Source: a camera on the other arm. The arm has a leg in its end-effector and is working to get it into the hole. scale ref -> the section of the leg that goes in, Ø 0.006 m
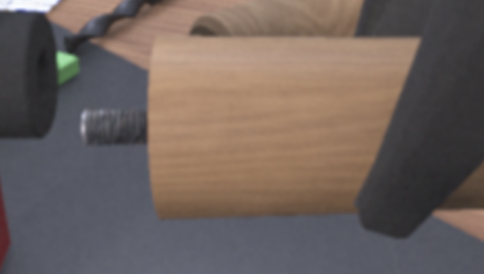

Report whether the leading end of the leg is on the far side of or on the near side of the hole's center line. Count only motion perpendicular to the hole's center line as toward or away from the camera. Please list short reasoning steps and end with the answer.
Tip at (85, 128), hole at (43, 74)
Gap along the axis ≈ 5.4 mm
Pushed straight in, it lands at (53, 128)
Its miss has a component of 9.2 px to the far side
Scale that way ≈ 1.6 px/mm
Offset = 9.2 / 1.6 = 5.7 mm
=> far side
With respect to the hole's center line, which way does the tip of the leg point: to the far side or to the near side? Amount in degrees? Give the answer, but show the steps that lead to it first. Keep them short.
If it were straight, the leg would be seen about 78° from end-on
It's seen about 78° from end-on
Its back end leans 78 - 78 = 0°
=> 0 deg
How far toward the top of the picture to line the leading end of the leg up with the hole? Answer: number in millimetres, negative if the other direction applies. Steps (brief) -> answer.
Tip at (85, 128), hole at (43, 74)
Gap along the axis ≈ 5.4 mm
Pushed straight in, it lands at (53, 128)
Its miss has a component of 53.8 px toward the bottom of the picture
Scale that way ≈ 6.24 px/mm
Offset = 53.8 / 6.24 = 8.6 mm
=> 8.6
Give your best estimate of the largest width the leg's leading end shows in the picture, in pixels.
36
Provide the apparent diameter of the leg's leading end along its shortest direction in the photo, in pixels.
8
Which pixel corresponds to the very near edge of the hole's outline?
(37, 74)
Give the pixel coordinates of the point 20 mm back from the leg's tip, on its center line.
(208, 126)
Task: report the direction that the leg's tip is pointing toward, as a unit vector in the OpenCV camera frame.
[-0.99, 0.02, 0.14]
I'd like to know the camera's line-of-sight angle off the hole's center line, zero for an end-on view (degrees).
75
